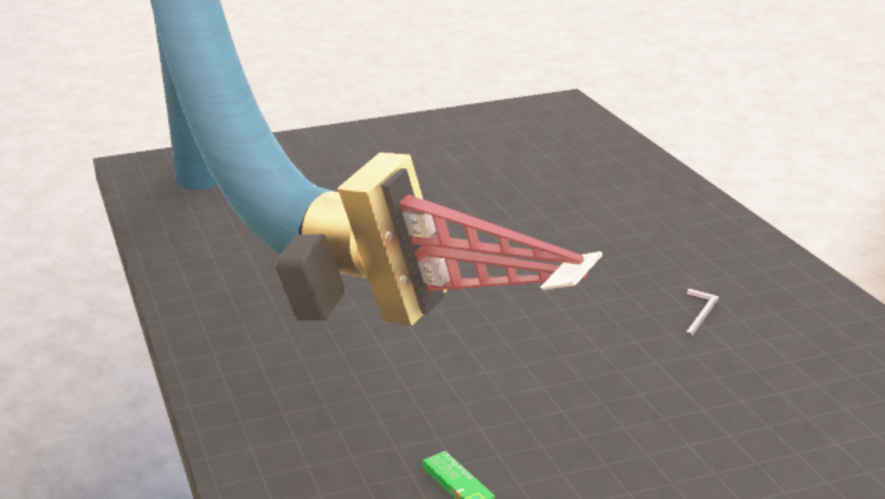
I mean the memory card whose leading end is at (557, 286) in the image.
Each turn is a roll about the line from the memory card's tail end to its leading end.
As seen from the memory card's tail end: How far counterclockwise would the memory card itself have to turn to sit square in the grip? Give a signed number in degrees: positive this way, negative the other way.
17

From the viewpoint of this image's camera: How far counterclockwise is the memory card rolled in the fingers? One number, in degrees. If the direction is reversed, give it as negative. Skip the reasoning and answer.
17

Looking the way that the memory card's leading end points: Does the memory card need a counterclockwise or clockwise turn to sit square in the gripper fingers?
counterclockwise
